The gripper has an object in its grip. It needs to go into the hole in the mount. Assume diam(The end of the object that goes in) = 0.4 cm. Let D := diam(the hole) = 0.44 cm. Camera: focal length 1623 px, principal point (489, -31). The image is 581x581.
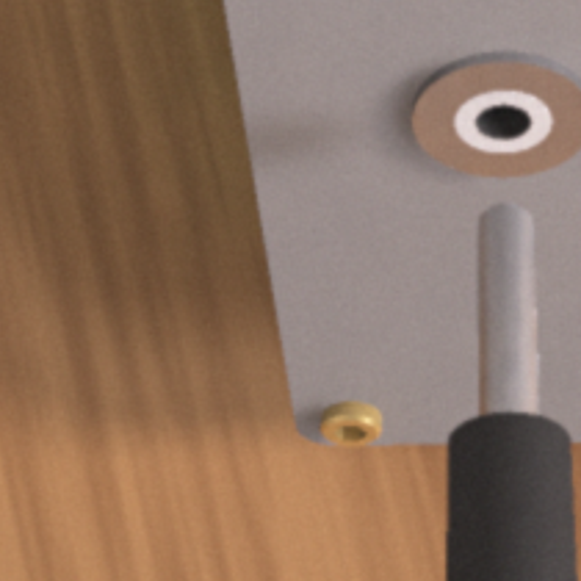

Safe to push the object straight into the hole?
Yes. It's lined up and straight, so push it straight in.
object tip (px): (505, 214)
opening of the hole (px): (503, 122)
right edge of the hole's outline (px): (532, 121)
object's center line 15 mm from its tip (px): (508, 401)
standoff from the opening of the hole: 8.6 mm
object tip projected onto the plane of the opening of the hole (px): (503, 122)
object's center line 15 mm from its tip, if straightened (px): (509, 401)
